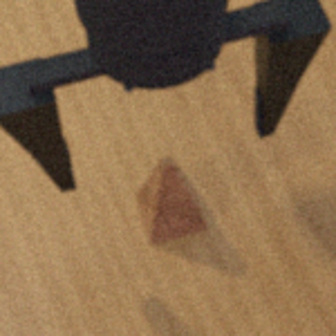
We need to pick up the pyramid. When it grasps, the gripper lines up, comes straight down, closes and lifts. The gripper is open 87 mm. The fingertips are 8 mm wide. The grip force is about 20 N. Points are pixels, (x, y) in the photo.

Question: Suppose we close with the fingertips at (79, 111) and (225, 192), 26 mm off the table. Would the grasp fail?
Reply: Yes
